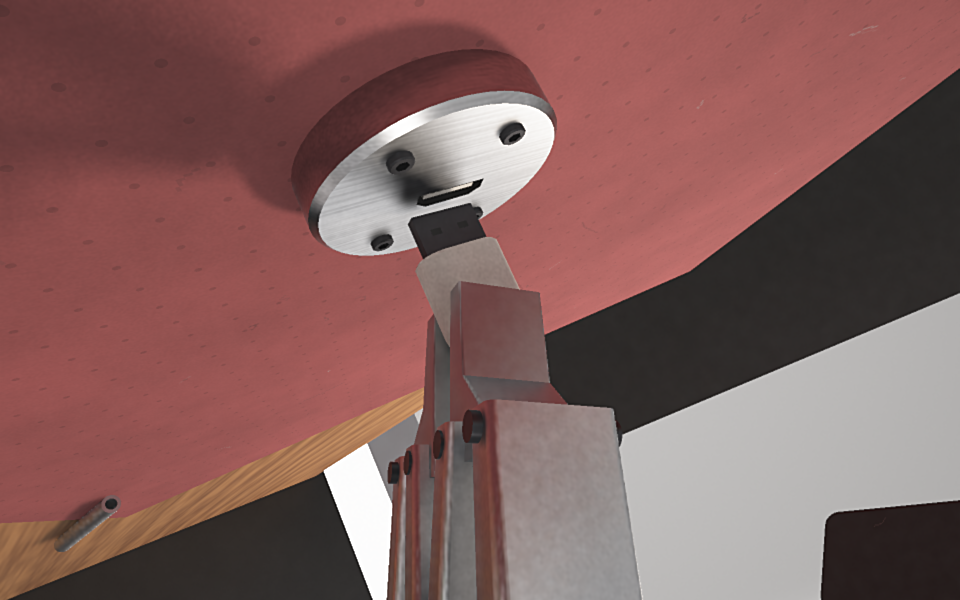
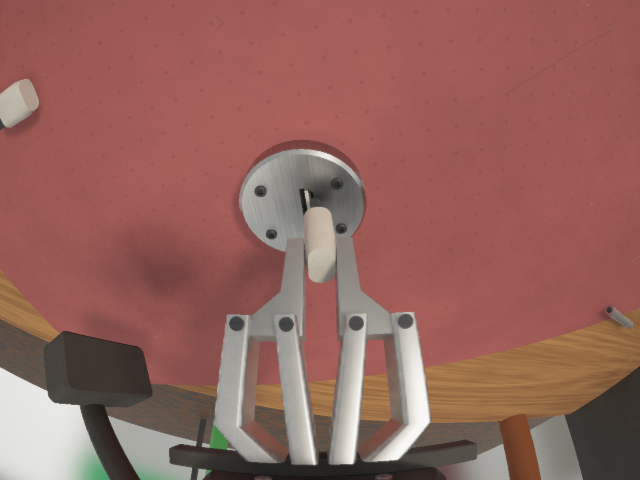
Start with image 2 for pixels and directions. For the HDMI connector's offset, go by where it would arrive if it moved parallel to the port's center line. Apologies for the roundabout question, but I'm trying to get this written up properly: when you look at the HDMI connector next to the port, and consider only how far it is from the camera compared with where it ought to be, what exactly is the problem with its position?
It's too far from the camera
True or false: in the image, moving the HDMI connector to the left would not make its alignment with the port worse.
True
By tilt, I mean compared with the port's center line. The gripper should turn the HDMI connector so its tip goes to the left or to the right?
So the tip goes to the right.
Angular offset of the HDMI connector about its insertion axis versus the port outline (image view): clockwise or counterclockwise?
clockwise
